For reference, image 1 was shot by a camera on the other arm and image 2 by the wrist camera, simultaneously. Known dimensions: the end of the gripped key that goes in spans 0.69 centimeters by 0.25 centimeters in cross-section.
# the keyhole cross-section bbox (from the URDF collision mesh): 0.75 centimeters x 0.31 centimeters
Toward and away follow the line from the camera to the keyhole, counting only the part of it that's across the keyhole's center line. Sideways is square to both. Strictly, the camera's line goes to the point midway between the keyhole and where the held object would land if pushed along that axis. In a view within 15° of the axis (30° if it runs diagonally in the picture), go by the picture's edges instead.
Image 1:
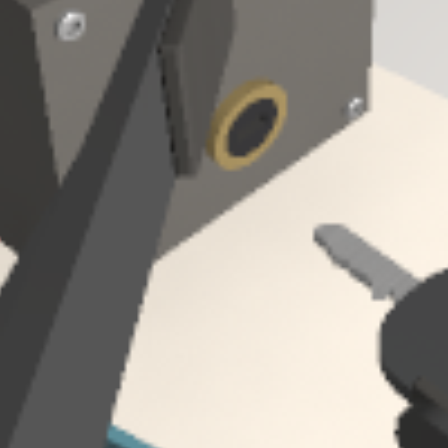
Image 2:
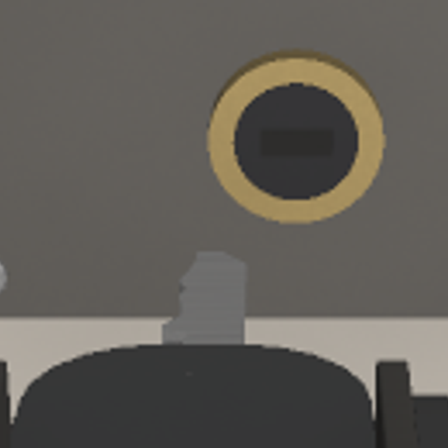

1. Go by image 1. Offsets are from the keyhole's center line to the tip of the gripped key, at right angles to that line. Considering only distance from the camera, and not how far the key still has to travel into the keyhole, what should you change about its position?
Move it farther from the camera
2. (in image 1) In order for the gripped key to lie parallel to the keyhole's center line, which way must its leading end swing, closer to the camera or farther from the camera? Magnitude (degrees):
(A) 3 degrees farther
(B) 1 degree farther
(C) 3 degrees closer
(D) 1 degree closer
C
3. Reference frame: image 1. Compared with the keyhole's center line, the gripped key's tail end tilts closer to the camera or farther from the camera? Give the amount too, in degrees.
closer, 3 degrees
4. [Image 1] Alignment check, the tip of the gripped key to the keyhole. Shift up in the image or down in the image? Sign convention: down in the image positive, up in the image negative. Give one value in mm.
-7.7
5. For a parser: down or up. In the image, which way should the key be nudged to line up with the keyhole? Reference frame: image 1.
up
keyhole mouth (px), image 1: (252, 127)
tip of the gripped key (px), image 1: (317, 232)
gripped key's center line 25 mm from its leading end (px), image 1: (423, 310)
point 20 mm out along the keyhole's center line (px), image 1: (327, 184)
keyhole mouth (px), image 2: (296, 142)
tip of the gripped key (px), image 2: (209, 263)
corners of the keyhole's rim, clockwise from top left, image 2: (259, 128), (332, 128), (332, 156), (260, 156)
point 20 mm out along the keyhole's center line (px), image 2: (297, 223)
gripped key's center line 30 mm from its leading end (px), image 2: (197, 408)
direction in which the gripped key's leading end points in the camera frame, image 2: [0.00, -0.46, 0.89]
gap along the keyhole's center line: 25.9 mm
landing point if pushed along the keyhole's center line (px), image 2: (216, 155)
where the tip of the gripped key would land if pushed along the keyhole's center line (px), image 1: (218, 155)
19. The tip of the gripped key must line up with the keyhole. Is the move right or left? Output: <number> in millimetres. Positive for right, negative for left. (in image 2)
8.2
